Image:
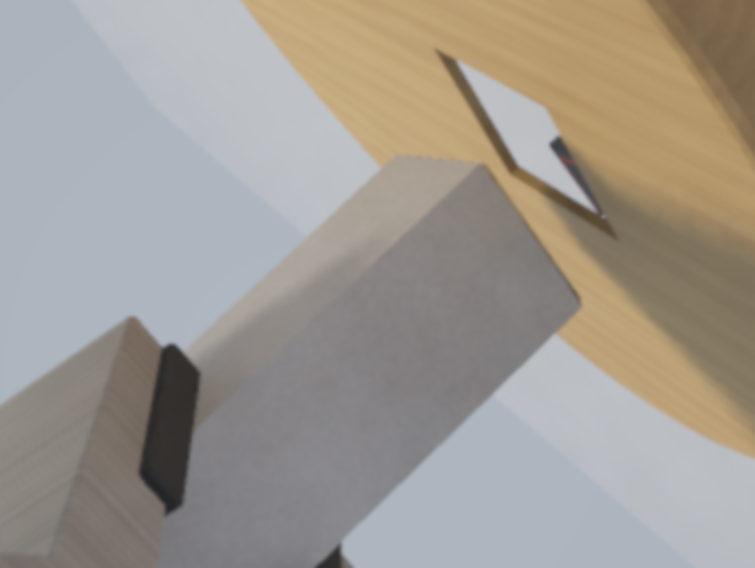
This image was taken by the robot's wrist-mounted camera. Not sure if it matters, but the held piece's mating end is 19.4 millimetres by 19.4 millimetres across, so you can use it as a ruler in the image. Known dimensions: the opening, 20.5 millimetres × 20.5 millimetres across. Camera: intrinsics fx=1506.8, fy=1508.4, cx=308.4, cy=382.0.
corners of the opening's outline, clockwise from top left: [432, 46], [545, 107], [620, 242], [509, 174]
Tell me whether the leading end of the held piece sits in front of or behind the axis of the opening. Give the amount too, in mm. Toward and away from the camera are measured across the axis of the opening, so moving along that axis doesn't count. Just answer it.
behind, 0.5 mm
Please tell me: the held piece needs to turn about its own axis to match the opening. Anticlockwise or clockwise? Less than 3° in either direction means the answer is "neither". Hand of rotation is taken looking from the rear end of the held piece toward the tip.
clockwise
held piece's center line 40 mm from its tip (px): [219, 481]
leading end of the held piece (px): [491, 223]
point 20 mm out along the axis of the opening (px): [388, 270]
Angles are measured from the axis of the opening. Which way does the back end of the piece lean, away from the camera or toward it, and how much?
Toward the camera, 6 degrees.
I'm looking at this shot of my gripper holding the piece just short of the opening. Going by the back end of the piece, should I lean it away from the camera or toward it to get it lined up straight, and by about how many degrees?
Away from the camera, 6°
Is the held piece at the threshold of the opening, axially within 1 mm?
no
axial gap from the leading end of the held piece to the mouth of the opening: 8.4 mm
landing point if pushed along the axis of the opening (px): [548, 170]
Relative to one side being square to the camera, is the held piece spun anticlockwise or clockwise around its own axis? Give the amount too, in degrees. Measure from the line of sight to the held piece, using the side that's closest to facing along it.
clockwise, 23°
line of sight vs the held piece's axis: 72°
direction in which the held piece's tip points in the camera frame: [0.72, -0.68, 0.15]
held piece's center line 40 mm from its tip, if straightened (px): [216, 478]
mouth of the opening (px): [525, 144]
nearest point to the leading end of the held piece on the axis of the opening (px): [468, 196]
